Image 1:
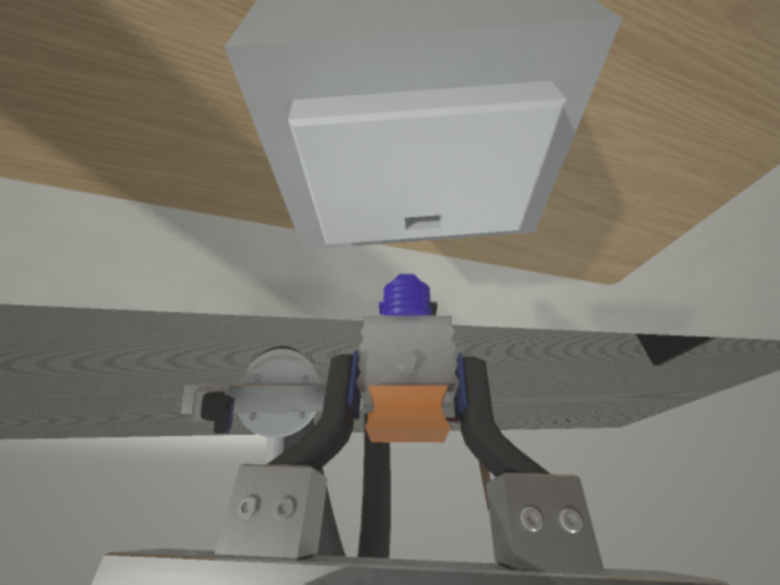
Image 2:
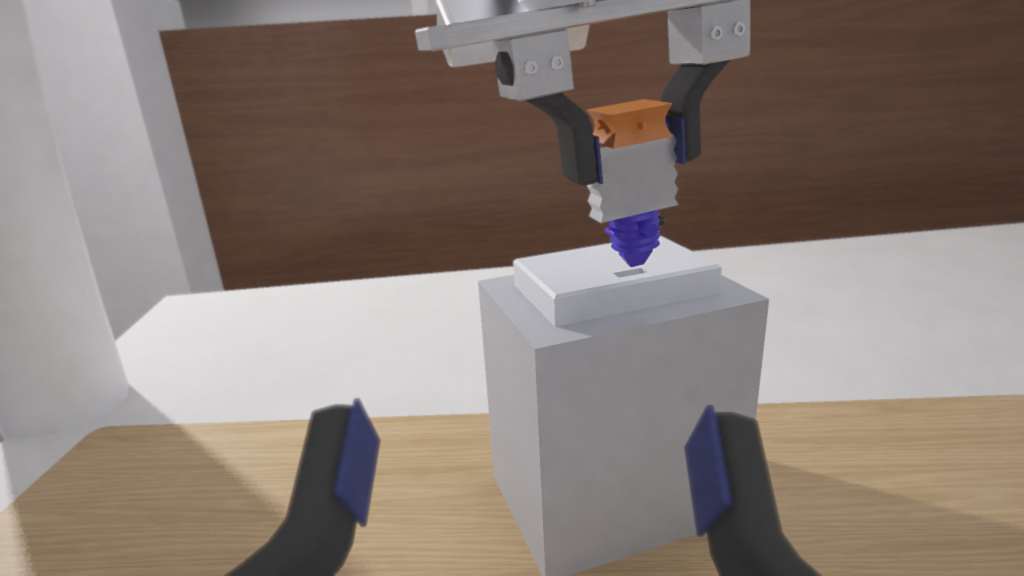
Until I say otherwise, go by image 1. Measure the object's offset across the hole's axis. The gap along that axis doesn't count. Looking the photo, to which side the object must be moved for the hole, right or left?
Right
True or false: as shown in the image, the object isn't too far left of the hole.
False
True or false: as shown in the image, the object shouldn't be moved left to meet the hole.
True
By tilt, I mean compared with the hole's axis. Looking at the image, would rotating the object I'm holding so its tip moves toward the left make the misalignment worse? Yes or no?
No
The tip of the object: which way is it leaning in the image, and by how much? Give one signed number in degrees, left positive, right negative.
-4°
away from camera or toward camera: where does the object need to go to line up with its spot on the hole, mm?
toward camera, 15.6 mm
